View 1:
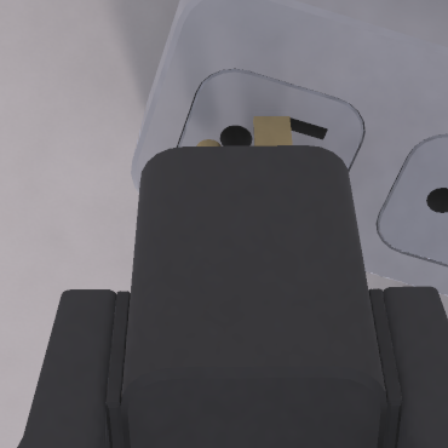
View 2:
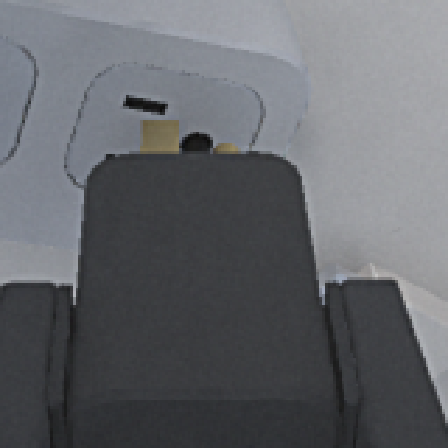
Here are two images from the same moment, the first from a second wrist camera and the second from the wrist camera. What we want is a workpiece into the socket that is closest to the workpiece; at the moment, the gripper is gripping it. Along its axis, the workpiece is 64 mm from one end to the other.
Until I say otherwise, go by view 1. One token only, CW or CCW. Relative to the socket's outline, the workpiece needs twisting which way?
CW

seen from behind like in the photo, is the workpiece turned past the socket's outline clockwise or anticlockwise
anticlockwise

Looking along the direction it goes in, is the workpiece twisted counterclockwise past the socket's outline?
Yes.

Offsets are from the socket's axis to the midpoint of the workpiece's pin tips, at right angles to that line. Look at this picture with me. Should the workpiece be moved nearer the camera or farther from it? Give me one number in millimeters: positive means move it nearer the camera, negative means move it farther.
-1 mm

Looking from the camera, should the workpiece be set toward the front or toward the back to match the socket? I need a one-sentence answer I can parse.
It should be set toward the back.

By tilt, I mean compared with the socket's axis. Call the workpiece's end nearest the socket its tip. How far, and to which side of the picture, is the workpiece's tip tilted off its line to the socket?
5.1° to the left

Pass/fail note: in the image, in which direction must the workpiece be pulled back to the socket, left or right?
Right

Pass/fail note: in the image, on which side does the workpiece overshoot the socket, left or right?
Left
